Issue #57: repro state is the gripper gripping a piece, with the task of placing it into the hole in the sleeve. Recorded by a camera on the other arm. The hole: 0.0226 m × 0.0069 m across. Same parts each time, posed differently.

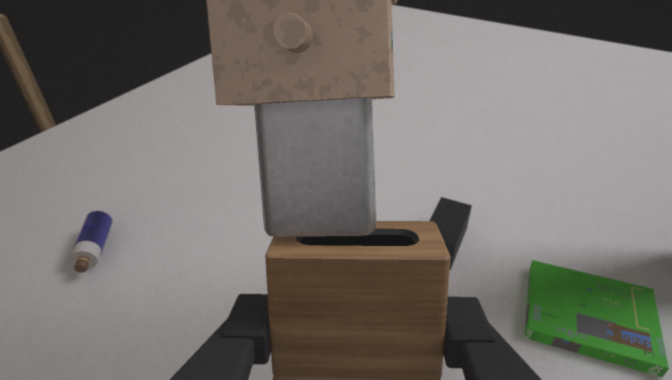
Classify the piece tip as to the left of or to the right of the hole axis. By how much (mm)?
7 mm left
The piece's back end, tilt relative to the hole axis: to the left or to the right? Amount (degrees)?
2 degrees left
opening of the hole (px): (357, 236)
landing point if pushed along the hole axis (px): (320, 238)
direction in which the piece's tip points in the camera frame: [0.05, 0.98, 0.17]

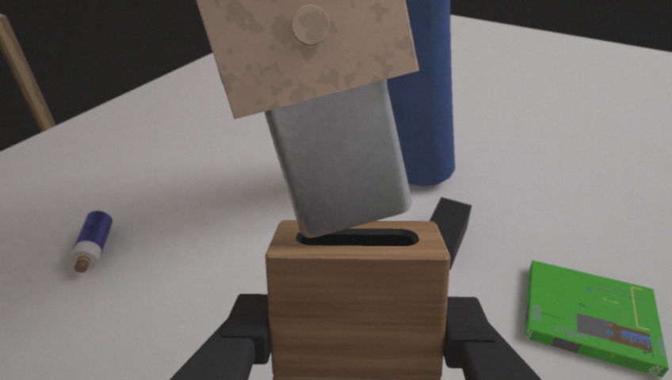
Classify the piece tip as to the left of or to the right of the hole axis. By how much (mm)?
0 mm
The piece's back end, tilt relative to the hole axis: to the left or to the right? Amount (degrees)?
14 degrees left
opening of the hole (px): (357, 236)
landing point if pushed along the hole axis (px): (356, 240)
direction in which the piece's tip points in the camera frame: [0.24, 0.93, 0.29]

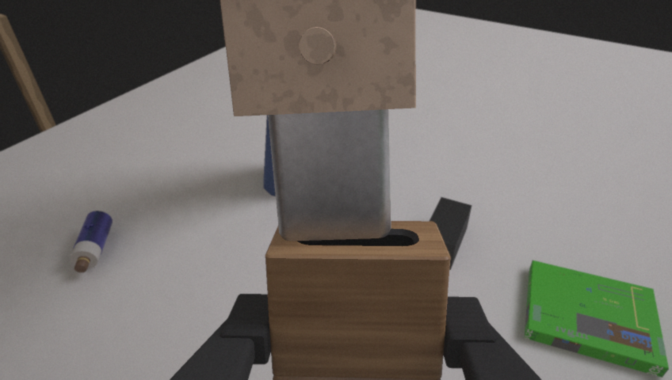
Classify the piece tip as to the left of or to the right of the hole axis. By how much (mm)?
4 mm left
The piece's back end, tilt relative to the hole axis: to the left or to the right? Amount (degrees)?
3 degrees left
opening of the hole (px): (357, 236)
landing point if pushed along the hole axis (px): (335, 236)
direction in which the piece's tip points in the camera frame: [0.05, 0.96, 0.28]

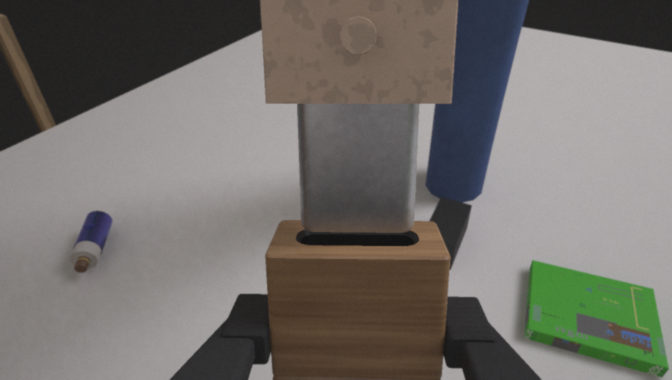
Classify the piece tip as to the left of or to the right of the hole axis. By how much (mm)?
0 mm
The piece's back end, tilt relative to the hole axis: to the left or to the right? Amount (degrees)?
0 degrees
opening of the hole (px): (357, 236)
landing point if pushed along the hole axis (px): (357, 236)
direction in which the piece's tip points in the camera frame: [0.01, 0.95, 0.30]

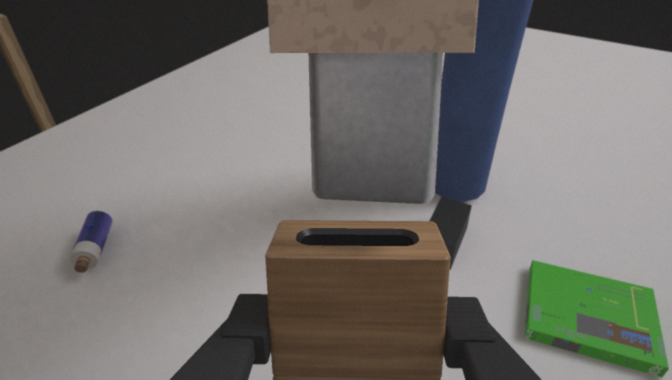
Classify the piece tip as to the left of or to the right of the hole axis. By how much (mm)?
3 mm right
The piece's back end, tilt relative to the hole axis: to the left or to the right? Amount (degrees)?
0 degrees
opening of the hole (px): (357, 236)
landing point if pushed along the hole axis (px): (371, 247)
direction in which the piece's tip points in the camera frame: [0.01, 0.95, 0.30]

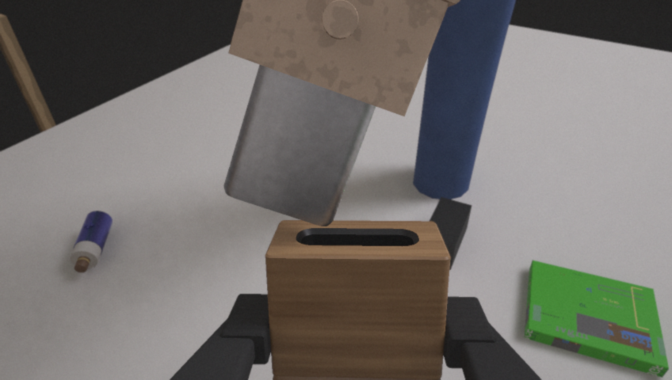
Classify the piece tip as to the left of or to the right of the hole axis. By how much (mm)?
16 mm left
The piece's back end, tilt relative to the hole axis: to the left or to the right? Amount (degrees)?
20 degrees right
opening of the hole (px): (357, 236)
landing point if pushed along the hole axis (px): (279, 236)
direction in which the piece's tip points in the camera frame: [-0.33, 0.91, 0.26]

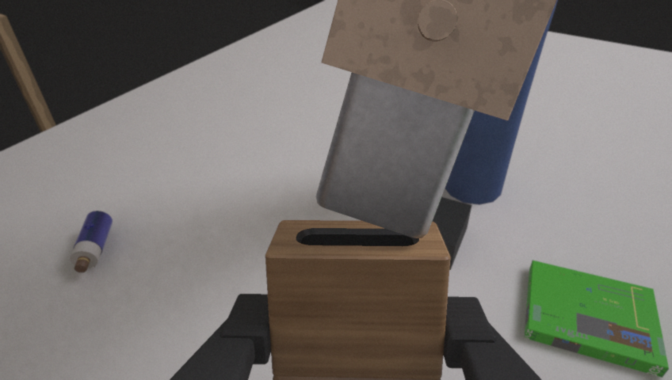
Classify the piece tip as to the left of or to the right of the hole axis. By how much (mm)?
3 mm right
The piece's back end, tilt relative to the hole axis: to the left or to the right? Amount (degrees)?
17 degrees right
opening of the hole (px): (357, 236)
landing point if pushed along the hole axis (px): (369, 242)
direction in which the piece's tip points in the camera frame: [-0.28, 0.91, 0.30]

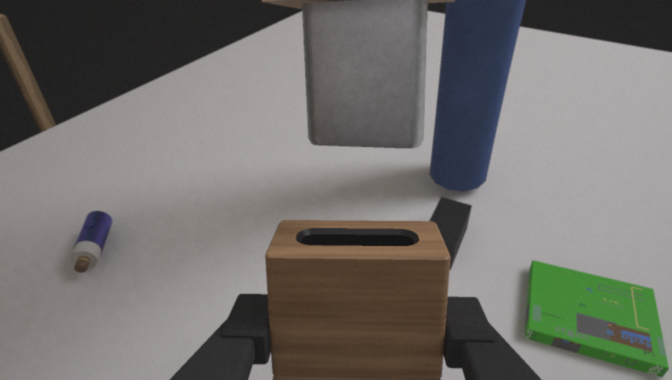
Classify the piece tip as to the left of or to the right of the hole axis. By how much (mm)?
1 mm right
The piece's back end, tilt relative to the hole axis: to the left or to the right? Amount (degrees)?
1 degree left
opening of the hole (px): (357, 236)
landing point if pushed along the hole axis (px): (363, 232)
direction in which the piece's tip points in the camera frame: [0.03, 0.95, 0.30]
